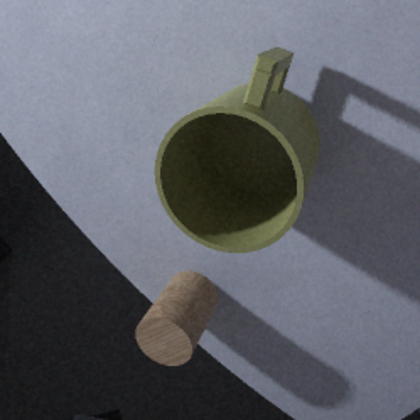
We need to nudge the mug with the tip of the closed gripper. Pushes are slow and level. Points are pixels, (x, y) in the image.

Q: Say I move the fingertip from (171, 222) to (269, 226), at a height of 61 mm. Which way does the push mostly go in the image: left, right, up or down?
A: right

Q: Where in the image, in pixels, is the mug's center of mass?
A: (251, 147)

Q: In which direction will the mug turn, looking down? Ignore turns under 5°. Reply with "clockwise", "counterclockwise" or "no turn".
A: counterclockwise
